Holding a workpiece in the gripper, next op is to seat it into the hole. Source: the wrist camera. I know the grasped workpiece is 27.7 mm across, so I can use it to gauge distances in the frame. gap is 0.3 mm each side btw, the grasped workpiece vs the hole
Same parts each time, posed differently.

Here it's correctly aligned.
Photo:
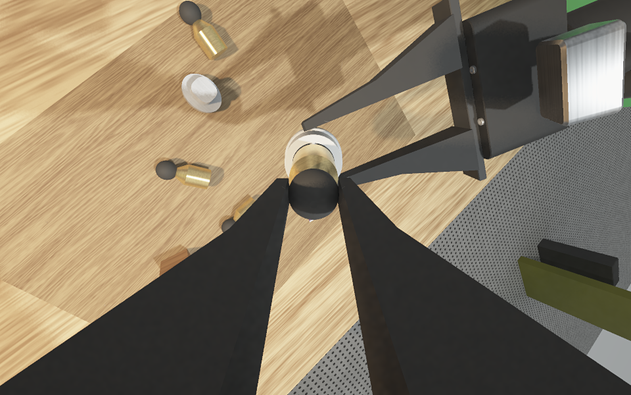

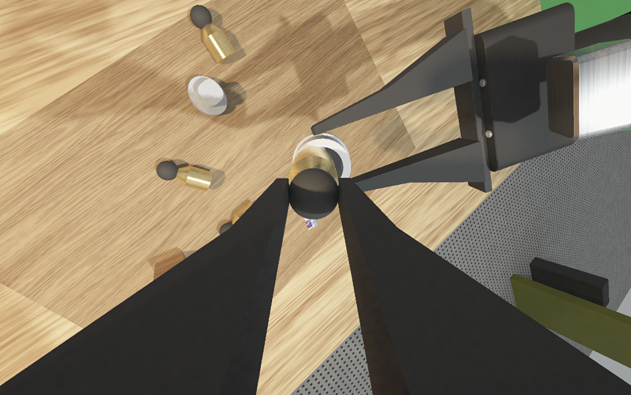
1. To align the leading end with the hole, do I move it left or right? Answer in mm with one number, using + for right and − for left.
+5.8

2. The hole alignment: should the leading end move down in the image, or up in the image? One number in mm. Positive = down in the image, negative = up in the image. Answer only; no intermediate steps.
+0.6

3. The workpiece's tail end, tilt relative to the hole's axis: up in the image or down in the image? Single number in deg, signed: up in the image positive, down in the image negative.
0

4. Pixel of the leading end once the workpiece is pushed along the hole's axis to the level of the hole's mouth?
(313, 167)

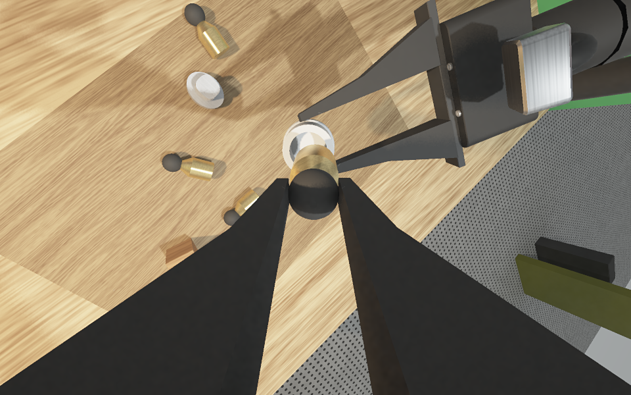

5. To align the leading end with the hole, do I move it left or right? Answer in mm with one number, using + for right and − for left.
-4.9

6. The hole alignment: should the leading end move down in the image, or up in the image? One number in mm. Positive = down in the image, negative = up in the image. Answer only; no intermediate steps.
-3.0

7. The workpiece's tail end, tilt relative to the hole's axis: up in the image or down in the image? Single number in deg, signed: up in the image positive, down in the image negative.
0

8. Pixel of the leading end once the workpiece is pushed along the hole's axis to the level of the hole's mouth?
(314, 155)

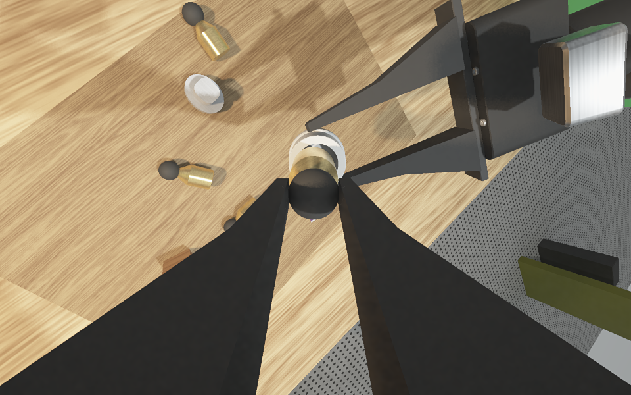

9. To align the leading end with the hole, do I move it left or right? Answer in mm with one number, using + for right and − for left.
+2.7

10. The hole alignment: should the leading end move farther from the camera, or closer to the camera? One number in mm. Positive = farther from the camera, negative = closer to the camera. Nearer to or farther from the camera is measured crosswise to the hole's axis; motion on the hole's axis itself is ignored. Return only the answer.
-0.9

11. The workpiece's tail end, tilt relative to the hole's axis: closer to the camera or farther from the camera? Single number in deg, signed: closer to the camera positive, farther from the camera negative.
+2

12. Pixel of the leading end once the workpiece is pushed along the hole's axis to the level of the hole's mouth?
(313, 165)

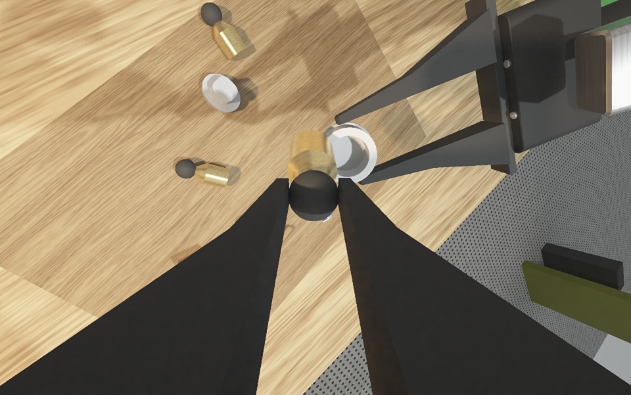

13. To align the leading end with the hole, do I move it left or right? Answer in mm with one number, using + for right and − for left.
+25.0

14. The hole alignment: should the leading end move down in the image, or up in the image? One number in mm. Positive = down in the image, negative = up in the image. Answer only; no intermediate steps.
+5.8

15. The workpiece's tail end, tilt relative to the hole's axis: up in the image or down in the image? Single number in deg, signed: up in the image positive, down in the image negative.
-13

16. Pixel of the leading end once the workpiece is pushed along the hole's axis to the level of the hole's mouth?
(311, 148)

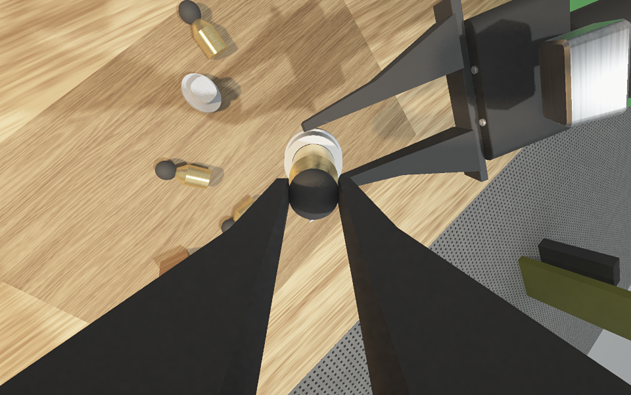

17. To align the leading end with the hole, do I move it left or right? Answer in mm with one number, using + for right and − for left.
-0.1

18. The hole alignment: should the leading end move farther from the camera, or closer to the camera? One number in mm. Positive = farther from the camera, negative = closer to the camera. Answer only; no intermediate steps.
+0.2

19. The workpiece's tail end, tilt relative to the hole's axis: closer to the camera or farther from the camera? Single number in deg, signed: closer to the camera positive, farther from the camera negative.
0

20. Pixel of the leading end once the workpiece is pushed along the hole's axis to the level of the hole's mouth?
(313, 164)
